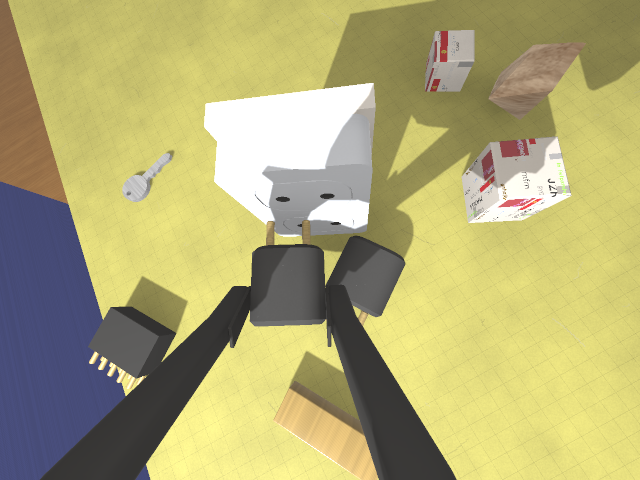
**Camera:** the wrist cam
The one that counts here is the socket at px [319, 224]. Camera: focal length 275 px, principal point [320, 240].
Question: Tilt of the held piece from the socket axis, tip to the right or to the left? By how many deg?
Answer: 0°

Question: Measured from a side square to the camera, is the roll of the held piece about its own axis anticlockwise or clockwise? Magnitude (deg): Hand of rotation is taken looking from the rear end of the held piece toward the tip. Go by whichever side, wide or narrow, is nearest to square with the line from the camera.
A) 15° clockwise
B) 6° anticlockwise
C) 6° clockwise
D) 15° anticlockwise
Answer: B

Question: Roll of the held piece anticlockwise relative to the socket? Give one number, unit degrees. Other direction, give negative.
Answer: -8

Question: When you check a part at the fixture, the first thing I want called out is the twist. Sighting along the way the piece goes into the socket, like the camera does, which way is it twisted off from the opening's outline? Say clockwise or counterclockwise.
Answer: clockwise

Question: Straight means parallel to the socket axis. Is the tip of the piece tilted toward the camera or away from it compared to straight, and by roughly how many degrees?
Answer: Away from the camera, 3°

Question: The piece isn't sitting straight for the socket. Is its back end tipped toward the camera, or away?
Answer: Toward

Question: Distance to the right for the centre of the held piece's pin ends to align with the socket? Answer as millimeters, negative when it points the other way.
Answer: 16.9

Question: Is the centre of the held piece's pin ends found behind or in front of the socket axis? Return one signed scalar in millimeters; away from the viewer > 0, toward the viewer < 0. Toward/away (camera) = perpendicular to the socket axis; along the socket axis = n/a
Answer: -7.5
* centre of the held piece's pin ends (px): [288, 221]
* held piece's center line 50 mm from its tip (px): [288, 318]
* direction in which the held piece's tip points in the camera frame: [-0.03, -0.96, 0.27]
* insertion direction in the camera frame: [-0.02, -0.98, 0.22]
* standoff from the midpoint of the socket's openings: 0.3 mm
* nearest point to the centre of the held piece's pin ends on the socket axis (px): [319, 225]
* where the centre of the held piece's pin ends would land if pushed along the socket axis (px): [288, 220]
